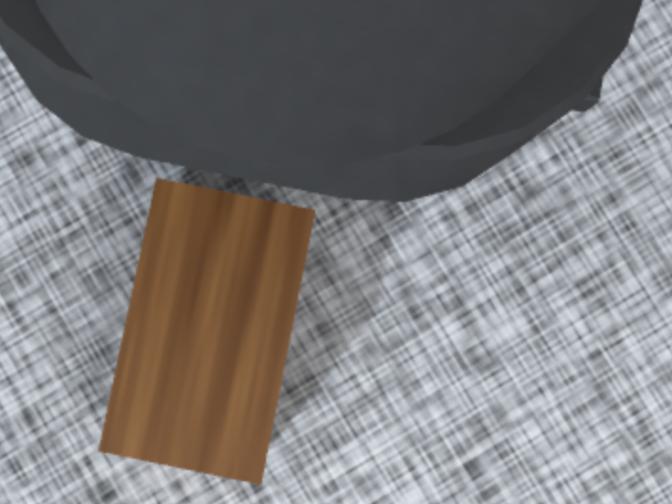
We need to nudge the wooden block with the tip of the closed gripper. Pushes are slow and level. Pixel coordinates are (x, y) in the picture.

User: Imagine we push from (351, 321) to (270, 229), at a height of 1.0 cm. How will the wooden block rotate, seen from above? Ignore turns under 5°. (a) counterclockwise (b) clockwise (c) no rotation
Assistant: a
